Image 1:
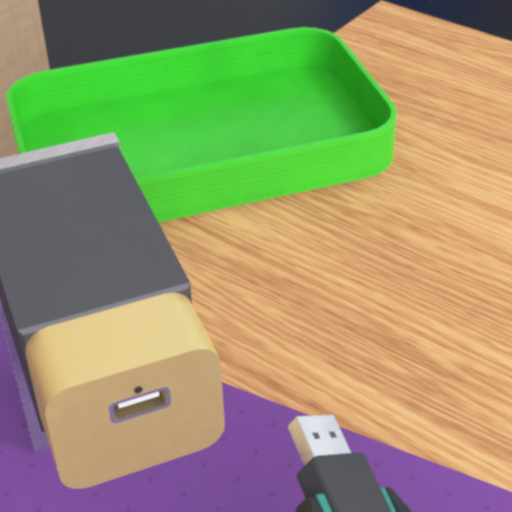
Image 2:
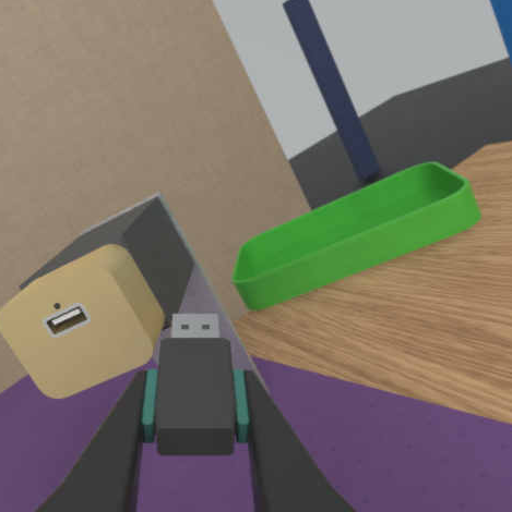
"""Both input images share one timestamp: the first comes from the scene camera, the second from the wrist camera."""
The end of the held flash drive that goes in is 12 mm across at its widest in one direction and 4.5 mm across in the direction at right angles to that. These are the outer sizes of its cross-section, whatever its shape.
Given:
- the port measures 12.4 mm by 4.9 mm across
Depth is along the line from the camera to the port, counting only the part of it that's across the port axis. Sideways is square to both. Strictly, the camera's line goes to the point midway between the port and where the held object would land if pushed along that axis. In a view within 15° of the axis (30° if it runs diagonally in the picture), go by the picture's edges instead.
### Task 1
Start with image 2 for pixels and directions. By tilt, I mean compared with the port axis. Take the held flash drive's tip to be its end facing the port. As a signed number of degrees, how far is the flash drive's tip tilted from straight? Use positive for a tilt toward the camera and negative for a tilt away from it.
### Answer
+9°
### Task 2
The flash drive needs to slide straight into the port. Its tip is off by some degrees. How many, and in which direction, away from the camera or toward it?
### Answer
9 degrees, toward the camera.
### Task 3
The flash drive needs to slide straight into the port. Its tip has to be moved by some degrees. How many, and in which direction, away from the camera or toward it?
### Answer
9 degrees, away from the camera.
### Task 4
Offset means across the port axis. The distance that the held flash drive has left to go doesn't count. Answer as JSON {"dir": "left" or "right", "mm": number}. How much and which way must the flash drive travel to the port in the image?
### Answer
{"dir": "left", "mm": 31.5}
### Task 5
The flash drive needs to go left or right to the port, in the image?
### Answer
Left
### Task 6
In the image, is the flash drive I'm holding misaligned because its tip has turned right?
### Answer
No
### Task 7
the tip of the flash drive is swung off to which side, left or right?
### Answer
left
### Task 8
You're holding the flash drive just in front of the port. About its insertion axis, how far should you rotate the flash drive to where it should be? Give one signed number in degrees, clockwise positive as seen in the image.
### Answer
-29°
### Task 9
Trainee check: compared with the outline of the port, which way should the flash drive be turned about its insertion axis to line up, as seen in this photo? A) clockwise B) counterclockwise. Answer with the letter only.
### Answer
B
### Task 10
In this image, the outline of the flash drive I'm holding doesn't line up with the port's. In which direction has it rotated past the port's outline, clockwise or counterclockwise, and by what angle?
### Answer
Clockwise, 29°.
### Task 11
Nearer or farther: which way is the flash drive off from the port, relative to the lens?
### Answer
Nearer
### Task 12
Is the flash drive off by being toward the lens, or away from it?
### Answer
Toward the lens, 25.2 mm.
